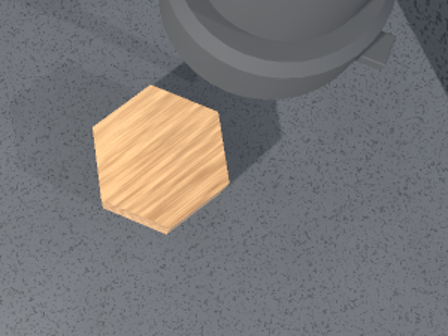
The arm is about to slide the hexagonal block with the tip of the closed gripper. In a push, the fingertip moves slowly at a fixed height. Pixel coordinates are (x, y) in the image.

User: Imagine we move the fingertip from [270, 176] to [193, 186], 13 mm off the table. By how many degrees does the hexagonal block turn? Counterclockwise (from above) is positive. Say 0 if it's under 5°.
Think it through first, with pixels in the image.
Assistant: In the image, it goes mostly left.
The center of mass is at [158, 161].
The push's line passes below the center of mass.
Pushing left, below the center of mass, turns it clockwise.
Answer: -15
